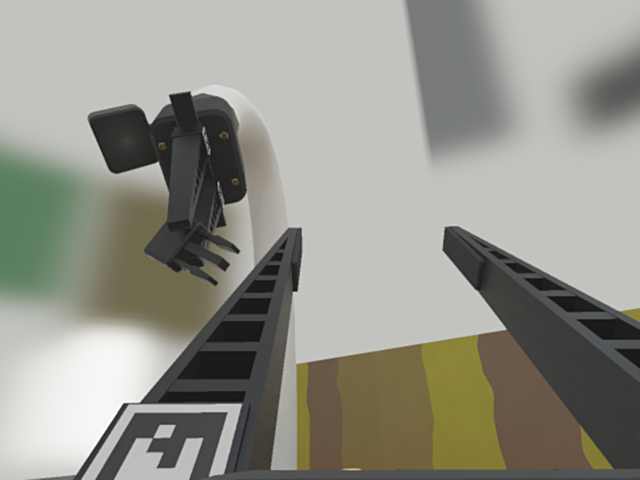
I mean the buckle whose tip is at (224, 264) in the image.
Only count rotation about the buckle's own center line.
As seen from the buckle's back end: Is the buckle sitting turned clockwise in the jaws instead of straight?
yes
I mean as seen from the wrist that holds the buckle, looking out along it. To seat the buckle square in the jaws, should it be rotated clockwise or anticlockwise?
anticlockwise
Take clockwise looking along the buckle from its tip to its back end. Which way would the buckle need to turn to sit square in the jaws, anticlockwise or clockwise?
clockwise
